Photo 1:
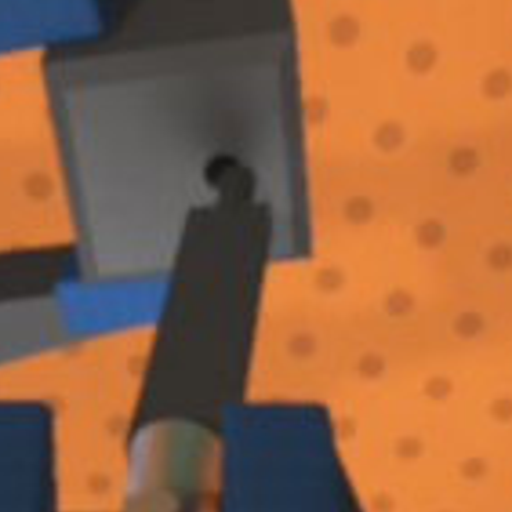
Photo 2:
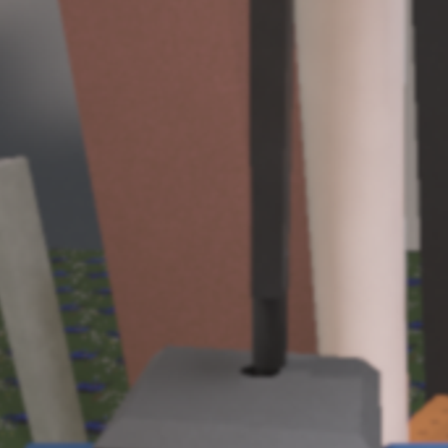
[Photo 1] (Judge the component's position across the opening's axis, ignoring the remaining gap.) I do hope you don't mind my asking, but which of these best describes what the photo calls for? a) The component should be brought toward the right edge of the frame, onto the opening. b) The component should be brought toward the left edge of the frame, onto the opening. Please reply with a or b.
b

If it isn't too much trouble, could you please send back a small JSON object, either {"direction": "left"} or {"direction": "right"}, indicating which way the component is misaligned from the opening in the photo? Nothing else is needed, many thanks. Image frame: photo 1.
{"direction": "right"}

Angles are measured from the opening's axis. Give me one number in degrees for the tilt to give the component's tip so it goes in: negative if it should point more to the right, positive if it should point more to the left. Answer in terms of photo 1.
+7.2°

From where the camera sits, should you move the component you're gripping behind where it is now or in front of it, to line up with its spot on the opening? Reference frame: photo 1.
In front

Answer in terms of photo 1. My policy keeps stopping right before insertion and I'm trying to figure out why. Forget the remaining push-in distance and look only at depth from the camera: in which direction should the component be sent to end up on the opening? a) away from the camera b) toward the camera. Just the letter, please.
b
